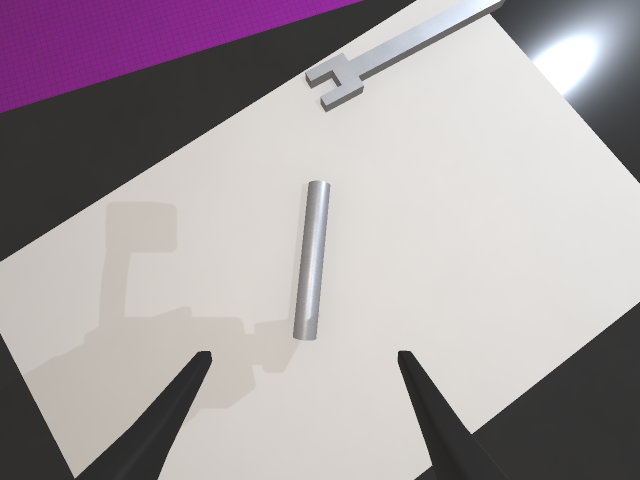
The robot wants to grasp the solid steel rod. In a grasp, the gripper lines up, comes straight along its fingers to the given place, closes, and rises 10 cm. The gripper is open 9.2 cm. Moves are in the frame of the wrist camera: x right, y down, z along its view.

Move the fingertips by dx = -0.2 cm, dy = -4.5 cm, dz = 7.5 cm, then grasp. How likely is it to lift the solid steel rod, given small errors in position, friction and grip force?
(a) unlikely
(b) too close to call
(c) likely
a
